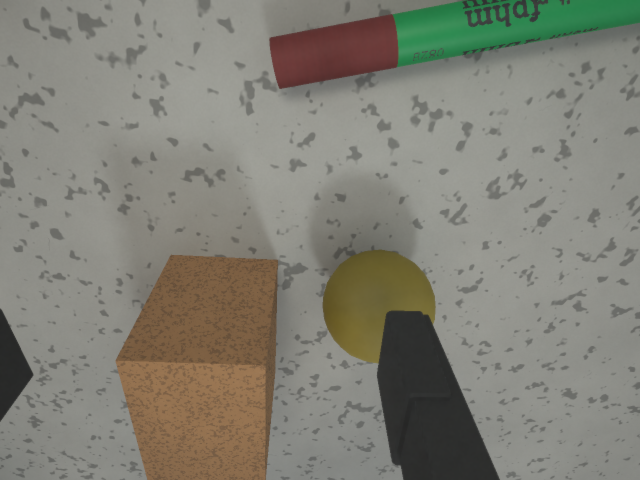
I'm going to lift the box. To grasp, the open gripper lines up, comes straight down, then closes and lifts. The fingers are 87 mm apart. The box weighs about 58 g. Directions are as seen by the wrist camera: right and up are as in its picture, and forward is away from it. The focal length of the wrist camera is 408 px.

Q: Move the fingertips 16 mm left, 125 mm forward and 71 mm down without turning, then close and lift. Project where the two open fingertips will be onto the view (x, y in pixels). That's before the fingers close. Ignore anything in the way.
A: (158, 414) and (317, 414)

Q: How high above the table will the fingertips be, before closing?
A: 14 mm

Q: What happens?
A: The fingers miss it, and close on air.

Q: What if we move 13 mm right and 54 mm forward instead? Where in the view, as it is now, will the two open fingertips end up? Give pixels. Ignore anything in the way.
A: (161, 306) and (393, 308)

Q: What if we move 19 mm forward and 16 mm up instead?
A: (68, 271) and (371, 275)
